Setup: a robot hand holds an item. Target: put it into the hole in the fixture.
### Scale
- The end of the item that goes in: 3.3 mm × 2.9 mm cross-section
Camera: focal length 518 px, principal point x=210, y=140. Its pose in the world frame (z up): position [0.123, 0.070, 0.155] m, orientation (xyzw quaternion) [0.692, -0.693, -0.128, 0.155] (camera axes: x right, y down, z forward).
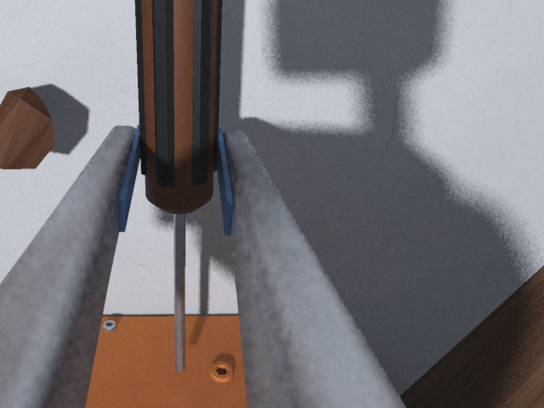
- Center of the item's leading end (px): x=180, y=368
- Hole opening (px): x=222, y=369
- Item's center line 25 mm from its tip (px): x=179, y=306
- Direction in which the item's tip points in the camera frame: [-0.02, 0.92, 0.39]
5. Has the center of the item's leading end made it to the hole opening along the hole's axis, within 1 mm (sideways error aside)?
No
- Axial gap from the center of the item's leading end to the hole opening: 3 mm
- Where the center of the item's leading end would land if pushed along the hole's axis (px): x=179, y=374
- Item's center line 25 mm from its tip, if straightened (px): x=180, y=306
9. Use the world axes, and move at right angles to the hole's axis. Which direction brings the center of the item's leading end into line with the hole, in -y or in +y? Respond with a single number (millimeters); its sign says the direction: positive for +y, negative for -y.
-14
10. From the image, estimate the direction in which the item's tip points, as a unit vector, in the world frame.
[-1.00, 0.01, 0.00]
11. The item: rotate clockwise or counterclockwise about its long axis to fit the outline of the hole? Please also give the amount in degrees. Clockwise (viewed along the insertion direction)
Can't tell exactly from this view: somewhere between 26° clockwise and 4° counterclockwise. I'd look again from closer, or from another side.
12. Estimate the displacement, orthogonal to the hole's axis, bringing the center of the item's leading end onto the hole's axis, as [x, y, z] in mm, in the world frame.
[-0.3, -13.7, -1.8]
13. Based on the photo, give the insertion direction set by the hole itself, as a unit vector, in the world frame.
[-1.00, 0.02, 0.00]
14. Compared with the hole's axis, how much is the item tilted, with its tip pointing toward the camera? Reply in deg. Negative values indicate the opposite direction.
0
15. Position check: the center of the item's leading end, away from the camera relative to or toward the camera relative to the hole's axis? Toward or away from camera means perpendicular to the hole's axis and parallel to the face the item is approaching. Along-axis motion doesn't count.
Toward
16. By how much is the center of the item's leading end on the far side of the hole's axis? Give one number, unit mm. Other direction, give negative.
-2
